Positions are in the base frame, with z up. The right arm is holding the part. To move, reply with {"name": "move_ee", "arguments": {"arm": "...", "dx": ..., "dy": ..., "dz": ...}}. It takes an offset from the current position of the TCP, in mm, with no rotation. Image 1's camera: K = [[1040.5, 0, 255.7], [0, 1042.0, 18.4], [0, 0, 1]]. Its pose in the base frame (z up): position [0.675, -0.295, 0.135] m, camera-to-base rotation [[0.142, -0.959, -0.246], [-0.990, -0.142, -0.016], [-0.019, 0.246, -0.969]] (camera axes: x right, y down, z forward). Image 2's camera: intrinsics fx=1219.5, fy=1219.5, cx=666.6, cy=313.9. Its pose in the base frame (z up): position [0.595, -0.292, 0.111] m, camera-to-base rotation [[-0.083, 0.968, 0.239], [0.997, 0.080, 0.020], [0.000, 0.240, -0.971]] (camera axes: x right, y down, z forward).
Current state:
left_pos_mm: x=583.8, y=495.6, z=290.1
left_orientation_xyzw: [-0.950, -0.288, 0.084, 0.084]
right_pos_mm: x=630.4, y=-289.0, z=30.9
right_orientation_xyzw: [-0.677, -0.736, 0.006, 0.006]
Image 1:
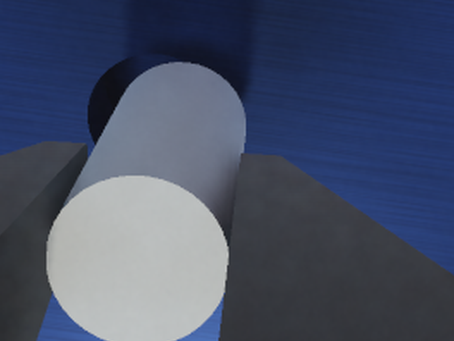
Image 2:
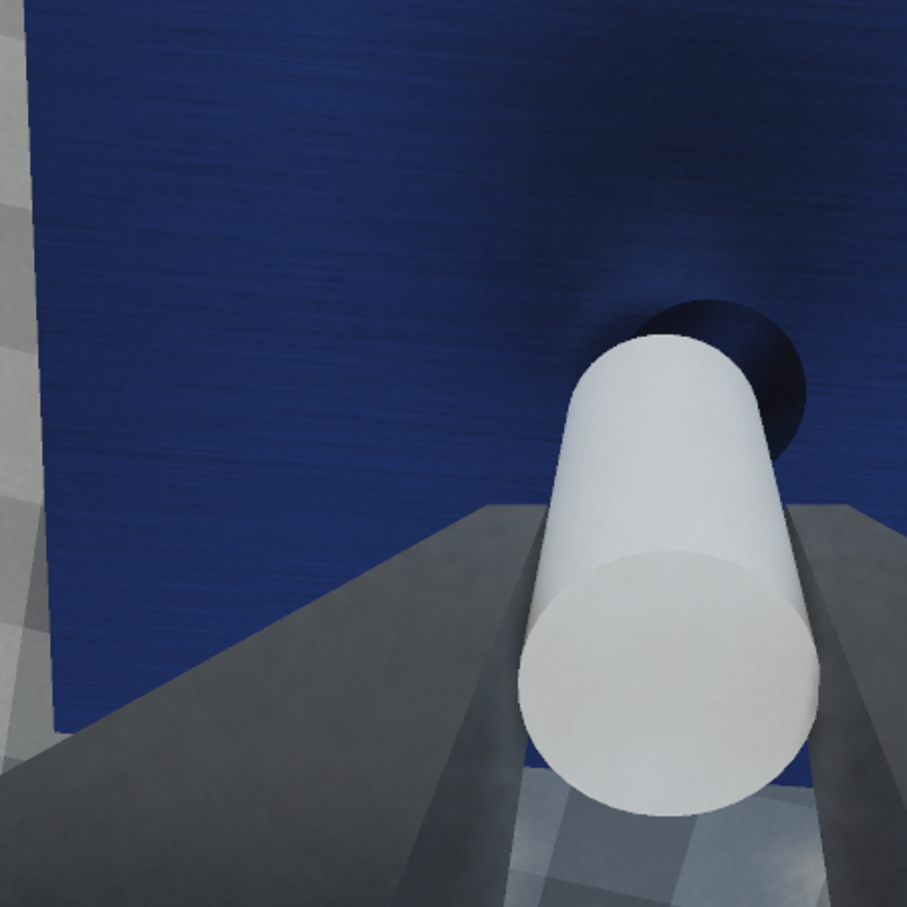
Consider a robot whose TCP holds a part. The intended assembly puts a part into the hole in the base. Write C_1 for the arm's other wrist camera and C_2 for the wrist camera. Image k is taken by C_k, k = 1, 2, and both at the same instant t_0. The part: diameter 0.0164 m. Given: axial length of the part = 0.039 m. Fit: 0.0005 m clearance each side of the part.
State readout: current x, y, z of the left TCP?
x=583.8, y=495.6, z=290.1
